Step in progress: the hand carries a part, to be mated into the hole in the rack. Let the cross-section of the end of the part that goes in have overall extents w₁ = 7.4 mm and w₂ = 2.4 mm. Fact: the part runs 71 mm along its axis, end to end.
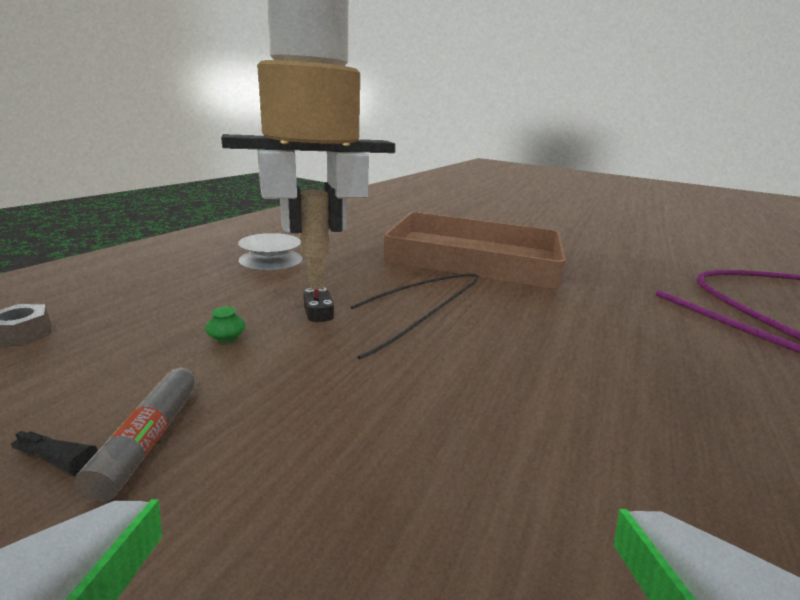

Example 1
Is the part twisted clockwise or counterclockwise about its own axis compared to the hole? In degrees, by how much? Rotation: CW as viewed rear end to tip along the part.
Unclear from this view: probably between 32° clockwise and 11° counterclockwise. A closer look or another angle would help.
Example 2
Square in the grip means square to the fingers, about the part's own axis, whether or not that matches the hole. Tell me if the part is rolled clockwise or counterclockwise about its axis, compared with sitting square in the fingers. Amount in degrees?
Can't tell exactly from this view: probably between 6° clockwise and 38° counterclockwise. I'd look again from closer, or from another side.
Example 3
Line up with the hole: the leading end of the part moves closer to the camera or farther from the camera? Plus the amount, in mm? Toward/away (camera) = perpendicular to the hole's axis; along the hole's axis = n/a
farther, 0.1 mm
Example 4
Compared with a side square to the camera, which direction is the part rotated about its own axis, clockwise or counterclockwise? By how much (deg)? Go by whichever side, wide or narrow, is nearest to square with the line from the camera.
Can't tell exactly from this view: somewhere between 18° clockwise and 25° counterclockwise. I'd look again from closer, or from another side.
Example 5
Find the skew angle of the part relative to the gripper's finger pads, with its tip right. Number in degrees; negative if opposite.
0
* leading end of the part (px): [316, 296]
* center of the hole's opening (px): [316, 299]
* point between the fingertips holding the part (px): [314, 227]
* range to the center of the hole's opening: 29.8 cm
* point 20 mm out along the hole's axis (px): [315, 272]
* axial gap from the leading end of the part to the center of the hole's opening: 2.4 mm
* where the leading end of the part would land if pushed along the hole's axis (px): [316, 299]
